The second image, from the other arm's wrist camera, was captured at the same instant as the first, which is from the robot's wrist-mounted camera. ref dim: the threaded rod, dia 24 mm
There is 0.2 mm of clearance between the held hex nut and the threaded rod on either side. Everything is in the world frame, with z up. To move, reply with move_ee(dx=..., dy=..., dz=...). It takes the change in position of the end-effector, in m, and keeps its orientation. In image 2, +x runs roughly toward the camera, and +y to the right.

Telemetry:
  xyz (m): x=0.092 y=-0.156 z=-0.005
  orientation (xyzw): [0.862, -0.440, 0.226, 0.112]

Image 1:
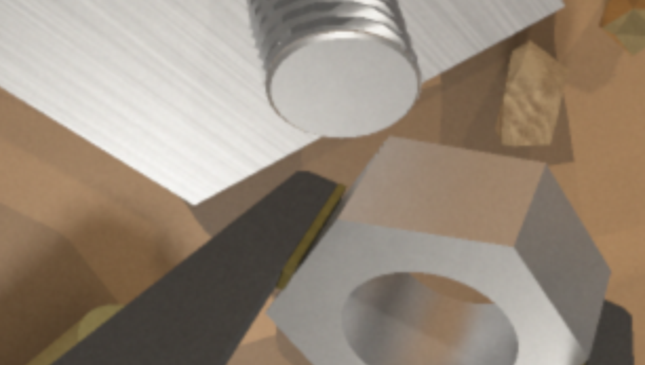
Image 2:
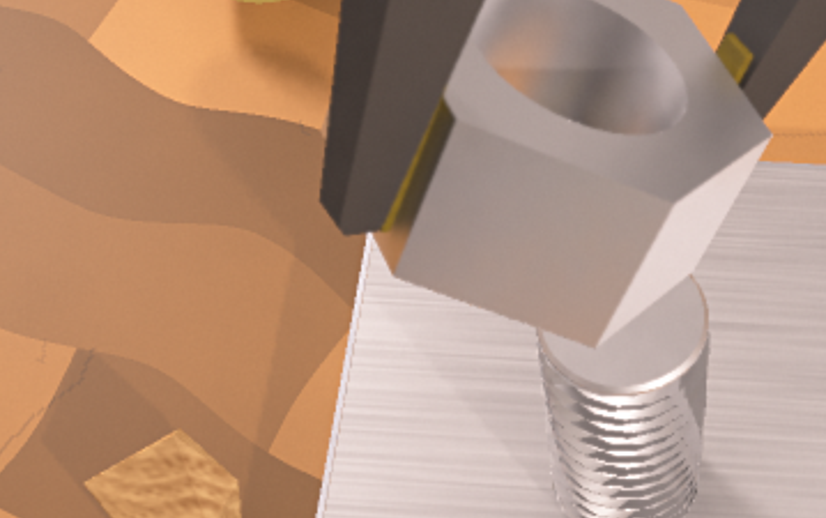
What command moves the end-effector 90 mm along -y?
move_ee(dx=0.000, dy=-0.090, dz=0.000)
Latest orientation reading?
[0.862, -0.440, 0.226, 0.112]
